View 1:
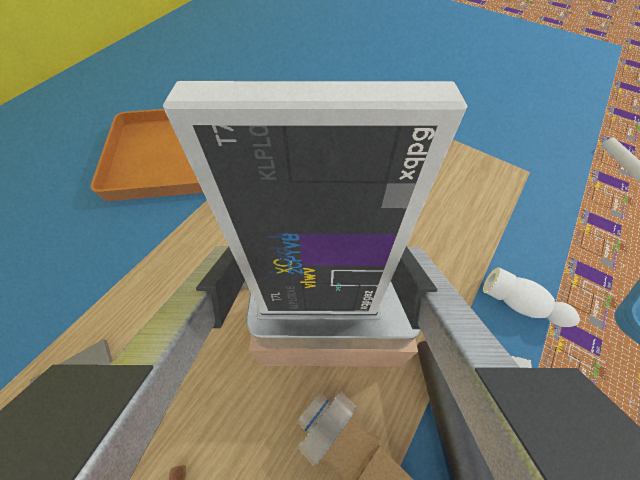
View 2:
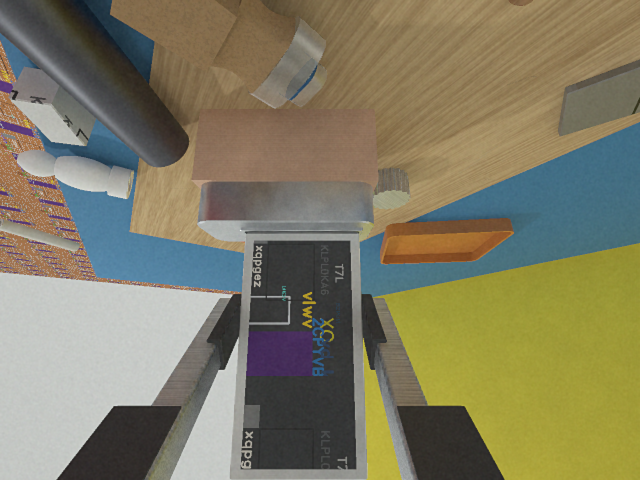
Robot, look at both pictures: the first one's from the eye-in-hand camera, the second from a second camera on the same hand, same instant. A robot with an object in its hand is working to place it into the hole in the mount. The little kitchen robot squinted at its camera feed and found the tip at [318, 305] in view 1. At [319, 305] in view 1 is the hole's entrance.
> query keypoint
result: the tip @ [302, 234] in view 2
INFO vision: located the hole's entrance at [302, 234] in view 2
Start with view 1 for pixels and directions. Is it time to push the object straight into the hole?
Yes. It's lined up and straight, so slide it straight in.
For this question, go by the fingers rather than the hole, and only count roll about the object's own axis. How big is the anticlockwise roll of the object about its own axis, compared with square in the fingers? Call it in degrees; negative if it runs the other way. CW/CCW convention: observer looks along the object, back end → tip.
0
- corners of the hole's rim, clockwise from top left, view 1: [262, 296], [375, 296], [378, 315], [259, 315]
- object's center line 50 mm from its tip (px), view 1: [317, 260]
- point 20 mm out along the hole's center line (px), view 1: [318, 290]
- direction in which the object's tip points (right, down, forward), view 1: [0.00, 0.58, 0.82]
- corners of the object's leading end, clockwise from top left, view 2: [247, 232], [357, 232], [355, 236], [250, 236]
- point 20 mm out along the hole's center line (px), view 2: [301, 267]
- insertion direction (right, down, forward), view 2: [0.00, -0.97, 0.24]
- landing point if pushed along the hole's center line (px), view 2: [302, 234]
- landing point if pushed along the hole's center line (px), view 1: [318, 305]
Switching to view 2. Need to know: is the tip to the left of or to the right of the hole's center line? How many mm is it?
right, 0.3 mm
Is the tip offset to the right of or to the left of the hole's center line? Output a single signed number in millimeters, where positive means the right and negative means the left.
0.3
